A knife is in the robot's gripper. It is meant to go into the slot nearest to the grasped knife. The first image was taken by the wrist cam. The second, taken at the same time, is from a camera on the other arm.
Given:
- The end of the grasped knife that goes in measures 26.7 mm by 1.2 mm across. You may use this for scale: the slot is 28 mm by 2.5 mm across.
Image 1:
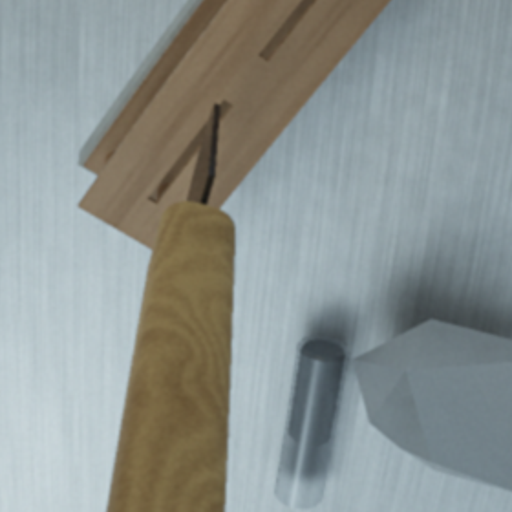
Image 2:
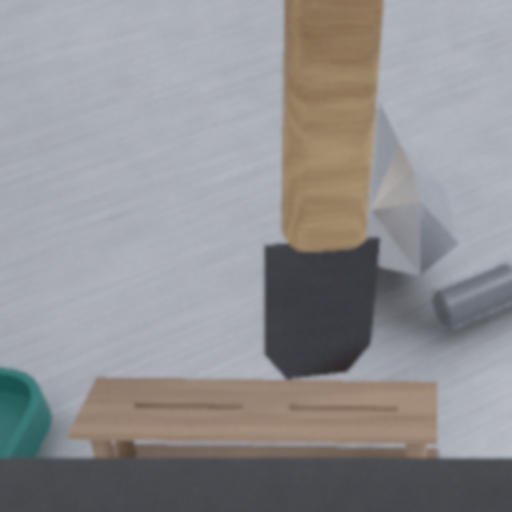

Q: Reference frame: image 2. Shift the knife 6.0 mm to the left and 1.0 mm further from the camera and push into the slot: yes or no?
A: No. That move goes the wrong way. Swing the knife's tail end 6° to the left and 4° further from the camera, pivoting on its tip. Turn it 22° clockwise, as seen from its tail end. Move the knife 6.0 mm to the right and 1.0 mm further from the camera. Then slide it straight in.
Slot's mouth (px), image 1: x=189, y=152
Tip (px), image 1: x=202, y=147
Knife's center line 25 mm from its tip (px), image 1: x=195, y=210
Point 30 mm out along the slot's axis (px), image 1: x=196, y=217
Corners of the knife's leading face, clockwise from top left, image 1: x=210, y=112, x=213, y=113, x=194, y=180, x=191, y=179
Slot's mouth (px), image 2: x=343, y=408
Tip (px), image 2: x=317, y=375
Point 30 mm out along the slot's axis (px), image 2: x=337, y=302
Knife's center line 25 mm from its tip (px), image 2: x=321, y=286
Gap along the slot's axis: 10.7 mm
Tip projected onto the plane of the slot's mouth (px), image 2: x=319, y=411
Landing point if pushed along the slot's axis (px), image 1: x=199, y=127

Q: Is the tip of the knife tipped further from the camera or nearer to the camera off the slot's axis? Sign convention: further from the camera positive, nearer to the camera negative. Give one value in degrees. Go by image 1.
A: -3

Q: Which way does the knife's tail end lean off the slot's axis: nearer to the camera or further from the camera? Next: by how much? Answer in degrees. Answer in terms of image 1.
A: 3° further

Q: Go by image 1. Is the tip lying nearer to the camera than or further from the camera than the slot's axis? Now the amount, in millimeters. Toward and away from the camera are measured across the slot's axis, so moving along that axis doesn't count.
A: 5.5 mm nearer

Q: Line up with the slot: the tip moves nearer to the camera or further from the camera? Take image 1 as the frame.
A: Further
